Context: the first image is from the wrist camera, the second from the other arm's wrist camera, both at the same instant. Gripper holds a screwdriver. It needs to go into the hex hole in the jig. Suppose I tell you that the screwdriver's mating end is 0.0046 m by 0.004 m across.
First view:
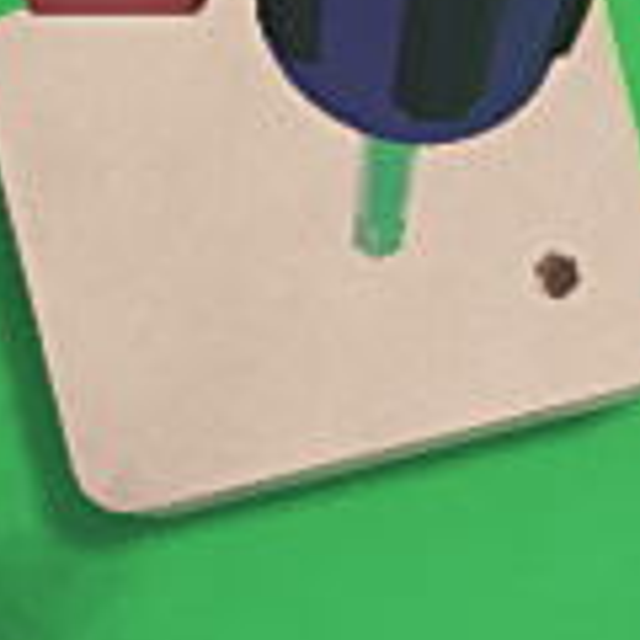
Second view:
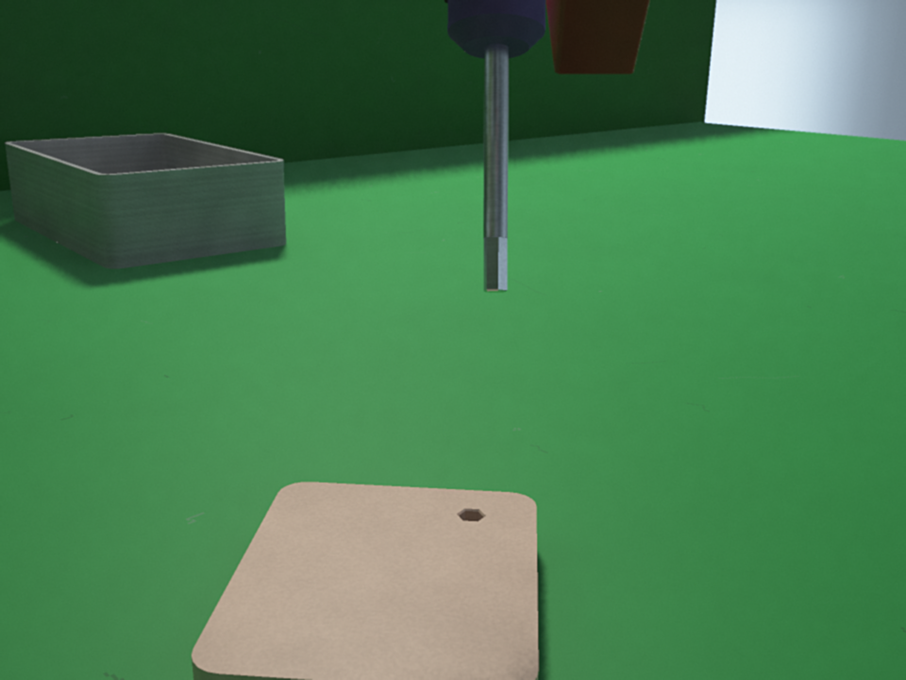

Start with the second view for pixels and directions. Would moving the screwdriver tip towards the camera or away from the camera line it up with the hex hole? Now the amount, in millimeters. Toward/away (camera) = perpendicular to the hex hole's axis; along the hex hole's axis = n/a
Away, 4.9 mm

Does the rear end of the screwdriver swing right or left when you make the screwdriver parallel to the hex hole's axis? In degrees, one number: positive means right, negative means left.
1.5

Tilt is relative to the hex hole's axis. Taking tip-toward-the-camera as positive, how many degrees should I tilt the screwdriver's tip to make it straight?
-21.0 degrees

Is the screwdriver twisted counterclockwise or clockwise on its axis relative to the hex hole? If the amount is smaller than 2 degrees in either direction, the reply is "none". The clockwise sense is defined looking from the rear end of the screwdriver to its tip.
Clockwise

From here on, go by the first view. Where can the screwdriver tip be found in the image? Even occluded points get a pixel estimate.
[376, 235]

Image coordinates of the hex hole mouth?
[555, 276]

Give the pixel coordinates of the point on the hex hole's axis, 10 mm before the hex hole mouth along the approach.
[532, 260]

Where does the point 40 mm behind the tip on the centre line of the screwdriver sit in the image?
[403, 58]

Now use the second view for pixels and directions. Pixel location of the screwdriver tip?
[495, 291]

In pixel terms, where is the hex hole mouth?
[471, 514]

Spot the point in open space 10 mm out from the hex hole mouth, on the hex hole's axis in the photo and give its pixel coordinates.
[472, 471]

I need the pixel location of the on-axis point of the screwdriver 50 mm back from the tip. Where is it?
[496, 28]

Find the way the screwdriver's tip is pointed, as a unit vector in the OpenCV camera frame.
[-0.01, 1.00, -0.05]

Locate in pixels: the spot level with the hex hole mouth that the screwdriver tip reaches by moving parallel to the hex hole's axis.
[487, 527]

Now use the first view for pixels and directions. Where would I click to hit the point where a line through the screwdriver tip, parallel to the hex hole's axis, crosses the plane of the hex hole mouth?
[520, 319]

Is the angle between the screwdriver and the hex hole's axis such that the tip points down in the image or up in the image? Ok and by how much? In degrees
Down, 7.2 degrees

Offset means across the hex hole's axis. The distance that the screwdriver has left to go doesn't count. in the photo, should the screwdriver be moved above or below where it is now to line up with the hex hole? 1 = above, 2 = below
1

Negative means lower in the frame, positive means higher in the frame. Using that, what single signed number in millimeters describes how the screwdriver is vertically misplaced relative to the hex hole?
-4.7 mm
